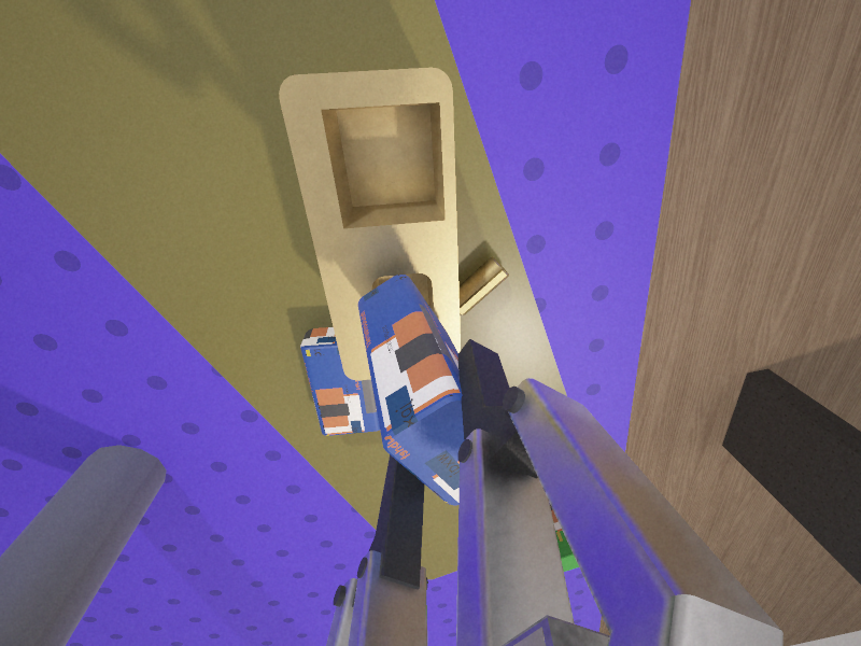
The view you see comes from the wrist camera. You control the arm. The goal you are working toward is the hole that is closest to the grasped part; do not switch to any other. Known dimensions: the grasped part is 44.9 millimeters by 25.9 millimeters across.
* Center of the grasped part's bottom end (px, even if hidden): [405, 321]
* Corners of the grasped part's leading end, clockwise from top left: [355, 302], [403, 271], [449, 338], [407, 363]
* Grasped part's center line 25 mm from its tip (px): [417, 352]
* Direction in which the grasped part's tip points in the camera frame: [-0.27, -0.52, 0.81]
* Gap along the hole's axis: 11.0 mm
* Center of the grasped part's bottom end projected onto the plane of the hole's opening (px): [405, 310]
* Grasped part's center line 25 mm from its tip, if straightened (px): [407, 351]
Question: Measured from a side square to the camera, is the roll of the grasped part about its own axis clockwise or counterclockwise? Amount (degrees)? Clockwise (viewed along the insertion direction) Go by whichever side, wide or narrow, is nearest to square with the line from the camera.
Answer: 14.2 degrees counterclockwise
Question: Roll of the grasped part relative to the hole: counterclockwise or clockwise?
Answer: Counterclockwise
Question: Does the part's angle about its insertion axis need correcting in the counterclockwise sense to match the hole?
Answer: No.
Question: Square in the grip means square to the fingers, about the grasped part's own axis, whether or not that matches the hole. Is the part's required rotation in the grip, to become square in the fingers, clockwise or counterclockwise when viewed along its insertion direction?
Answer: Counterclockwise
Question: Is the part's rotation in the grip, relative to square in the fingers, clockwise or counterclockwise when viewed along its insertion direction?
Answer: Clockwise
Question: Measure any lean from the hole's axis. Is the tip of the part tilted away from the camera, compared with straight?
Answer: No
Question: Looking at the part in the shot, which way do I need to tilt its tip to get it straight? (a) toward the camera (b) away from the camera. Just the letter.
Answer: b
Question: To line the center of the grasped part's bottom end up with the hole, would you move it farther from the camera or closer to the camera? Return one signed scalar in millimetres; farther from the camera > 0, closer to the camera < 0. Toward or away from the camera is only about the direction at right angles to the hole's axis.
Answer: 5.2
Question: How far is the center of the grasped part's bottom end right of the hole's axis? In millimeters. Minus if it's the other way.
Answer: -0.2
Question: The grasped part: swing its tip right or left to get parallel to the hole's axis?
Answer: Right
